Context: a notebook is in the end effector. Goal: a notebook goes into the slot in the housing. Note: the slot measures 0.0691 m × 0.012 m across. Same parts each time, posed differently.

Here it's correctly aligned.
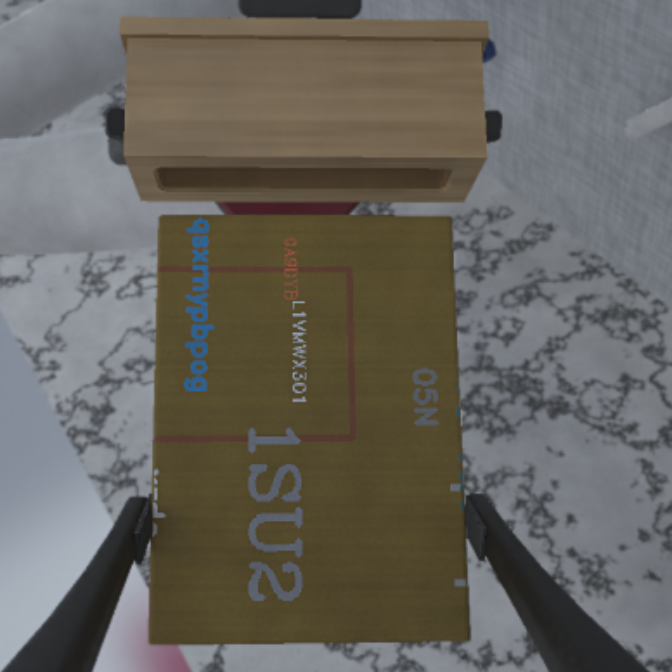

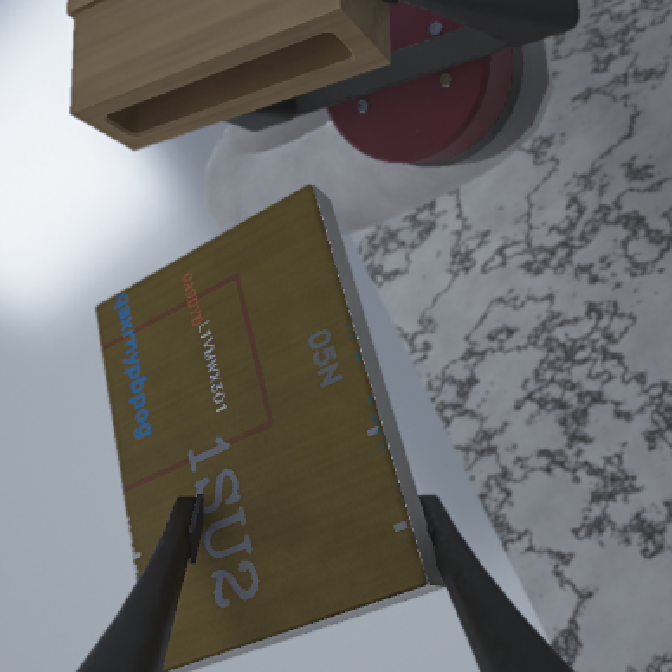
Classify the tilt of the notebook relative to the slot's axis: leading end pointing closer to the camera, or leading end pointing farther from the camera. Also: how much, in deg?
Farther, 14°

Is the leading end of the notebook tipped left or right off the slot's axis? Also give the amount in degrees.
Left, 11°

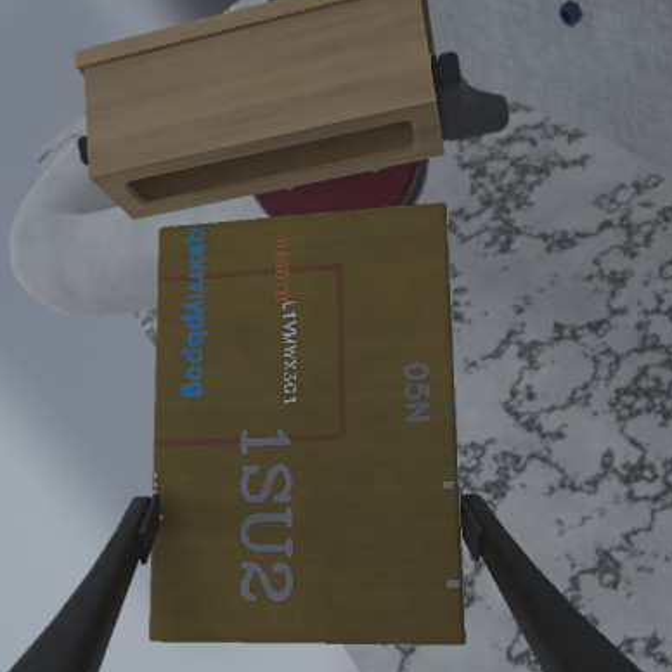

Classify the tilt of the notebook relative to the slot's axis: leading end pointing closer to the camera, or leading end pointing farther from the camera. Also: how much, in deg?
Closer, 3°

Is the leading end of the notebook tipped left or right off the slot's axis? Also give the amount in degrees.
Right, 5°

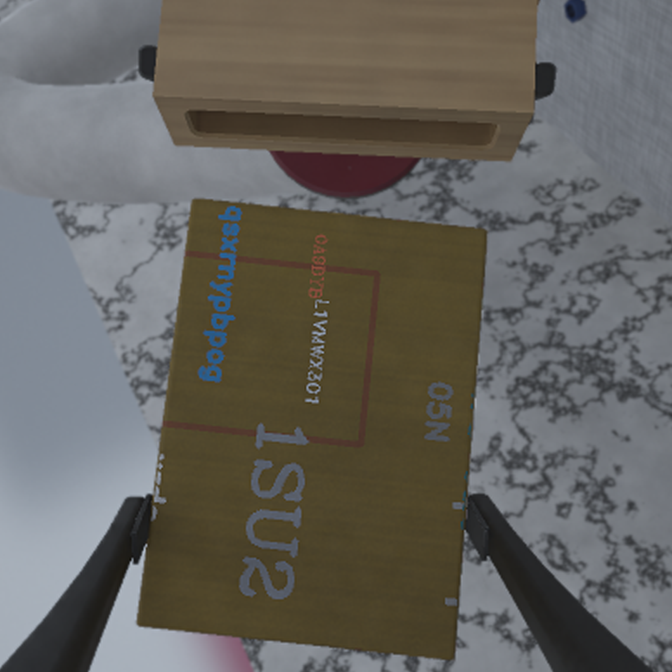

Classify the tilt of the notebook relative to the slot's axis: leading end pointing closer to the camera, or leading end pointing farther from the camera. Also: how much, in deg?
0°

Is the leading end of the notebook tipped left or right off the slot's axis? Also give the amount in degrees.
Right, 2°
